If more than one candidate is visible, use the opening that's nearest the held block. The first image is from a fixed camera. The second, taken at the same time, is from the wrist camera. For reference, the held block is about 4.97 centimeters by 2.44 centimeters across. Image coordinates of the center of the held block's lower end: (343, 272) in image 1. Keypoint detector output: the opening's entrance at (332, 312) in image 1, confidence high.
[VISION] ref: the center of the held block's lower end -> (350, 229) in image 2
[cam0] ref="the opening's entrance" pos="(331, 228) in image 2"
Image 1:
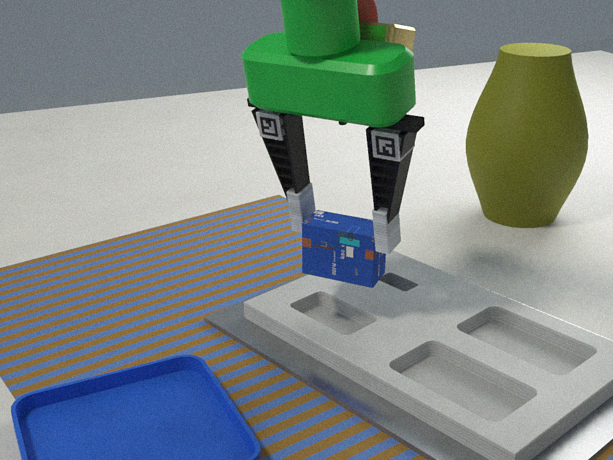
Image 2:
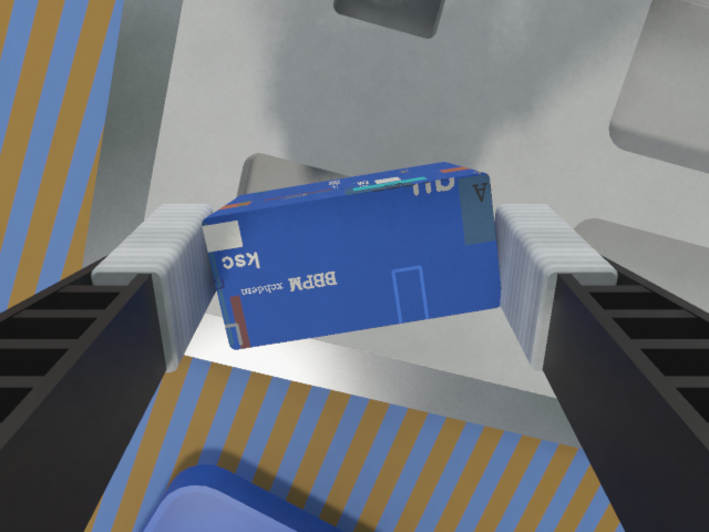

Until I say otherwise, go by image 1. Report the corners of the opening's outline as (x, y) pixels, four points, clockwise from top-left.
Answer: (287, 305), (321, 290), (380, 319), (346, 336)
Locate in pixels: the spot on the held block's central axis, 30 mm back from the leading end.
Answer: (344, 230)
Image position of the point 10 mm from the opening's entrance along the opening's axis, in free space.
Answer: (332, 298)
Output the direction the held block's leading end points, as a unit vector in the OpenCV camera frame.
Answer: [0.00, 0.91, 0.42]
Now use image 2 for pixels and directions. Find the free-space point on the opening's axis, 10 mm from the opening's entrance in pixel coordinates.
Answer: (330, 234)
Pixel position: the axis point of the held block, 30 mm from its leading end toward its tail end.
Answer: (354, 257)
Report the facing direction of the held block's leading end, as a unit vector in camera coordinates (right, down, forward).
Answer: [-0.03, -0.23, 0.97]
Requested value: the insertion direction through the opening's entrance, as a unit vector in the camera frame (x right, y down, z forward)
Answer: [-0.01, -0.22, 0.97]
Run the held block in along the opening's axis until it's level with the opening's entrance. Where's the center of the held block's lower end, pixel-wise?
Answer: (350, 213)
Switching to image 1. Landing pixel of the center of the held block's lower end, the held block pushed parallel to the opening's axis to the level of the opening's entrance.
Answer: (343, 311)
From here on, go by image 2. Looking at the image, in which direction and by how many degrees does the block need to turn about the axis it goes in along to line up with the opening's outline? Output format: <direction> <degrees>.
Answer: clockwise 23.7
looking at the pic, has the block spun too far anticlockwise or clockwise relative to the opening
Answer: anticlockwise
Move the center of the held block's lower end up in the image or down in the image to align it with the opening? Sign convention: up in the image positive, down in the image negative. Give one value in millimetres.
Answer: -4.5
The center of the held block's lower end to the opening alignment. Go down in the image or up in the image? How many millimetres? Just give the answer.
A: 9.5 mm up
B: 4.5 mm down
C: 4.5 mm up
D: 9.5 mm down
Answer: B
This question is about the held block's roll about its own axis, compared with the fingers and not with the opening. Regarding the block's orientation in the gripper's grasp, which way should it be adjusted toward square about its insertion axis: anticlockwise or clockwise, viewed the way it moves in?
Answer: Clockwise
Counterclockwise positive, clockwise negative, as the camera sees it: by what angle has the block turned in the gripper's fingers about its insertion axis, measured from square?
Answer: 9.1°
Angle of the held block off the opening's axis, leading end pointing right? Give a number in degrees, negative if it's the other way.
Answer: -1.4
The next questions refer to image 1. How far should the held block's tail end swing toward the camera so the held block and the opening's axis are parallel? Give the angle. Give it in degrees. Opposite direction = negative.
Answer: -1.1
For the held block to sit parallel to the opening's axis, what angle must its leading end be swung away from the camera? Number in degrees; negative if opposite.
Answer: -1.1
